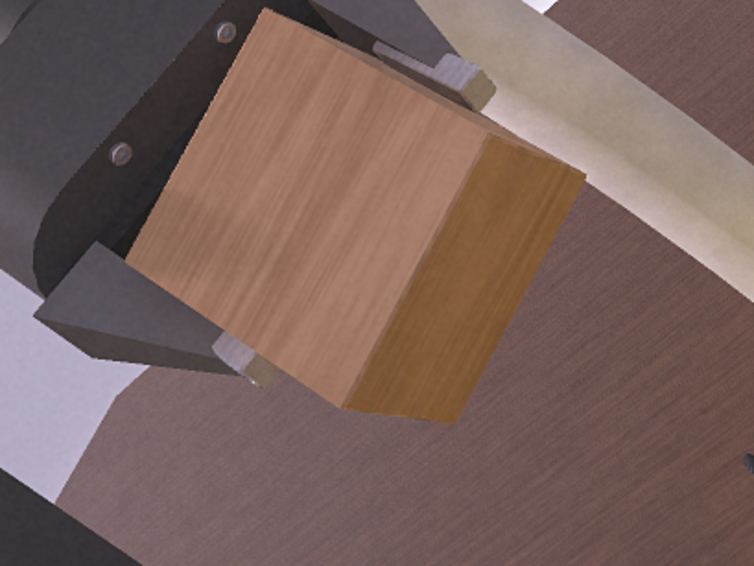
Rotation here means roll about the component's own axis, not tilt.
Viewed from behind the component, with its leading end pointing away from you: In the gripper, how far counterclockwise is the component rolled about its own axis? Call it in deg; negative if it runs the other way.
-17

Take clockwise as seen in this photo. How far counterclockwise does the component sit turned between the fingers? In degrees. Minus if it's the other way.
17
